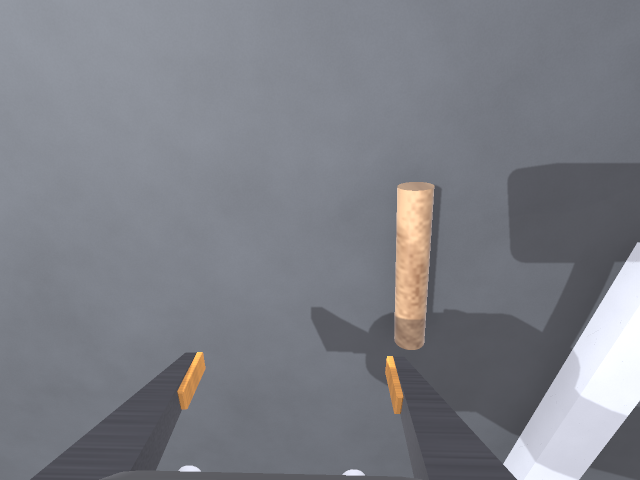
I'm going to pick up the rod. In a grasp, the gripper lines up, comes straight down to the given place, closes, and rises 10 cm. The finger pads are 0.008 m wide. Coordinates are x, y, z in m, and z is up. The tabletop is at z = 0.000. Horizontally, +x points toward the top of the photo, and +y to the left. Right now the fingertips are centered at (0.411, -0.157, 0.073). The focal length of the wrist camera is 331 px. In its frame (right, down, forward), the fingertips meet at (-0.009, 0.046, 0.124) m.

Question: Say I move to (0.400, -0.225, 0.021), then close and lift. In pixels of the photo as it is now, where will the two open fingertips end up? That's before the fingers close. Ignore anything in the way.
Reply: (368, 305) and (497, 307)

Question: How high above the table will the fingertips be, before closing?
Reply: 0.021 m

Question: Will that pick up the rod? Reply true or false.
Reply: false
